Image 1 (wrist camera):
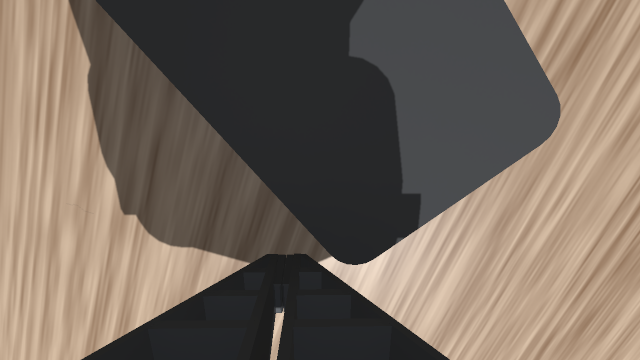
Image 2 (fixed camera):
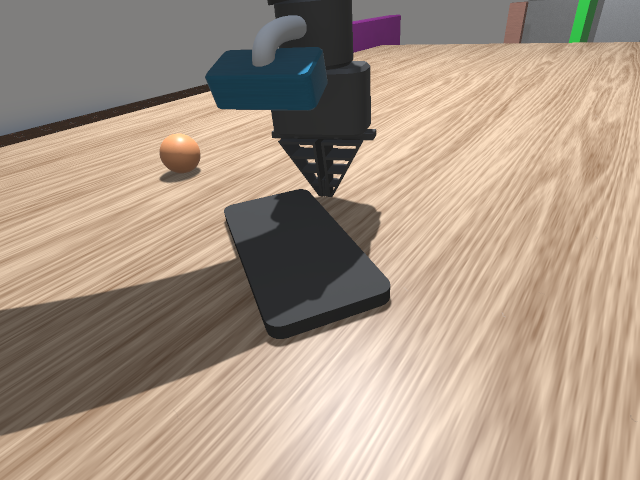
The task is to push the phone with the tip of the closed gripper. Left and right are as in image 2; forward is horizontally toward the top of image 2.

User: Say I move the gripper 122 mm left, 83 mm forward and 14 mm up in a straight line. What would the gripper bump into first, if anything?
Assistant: Nothing
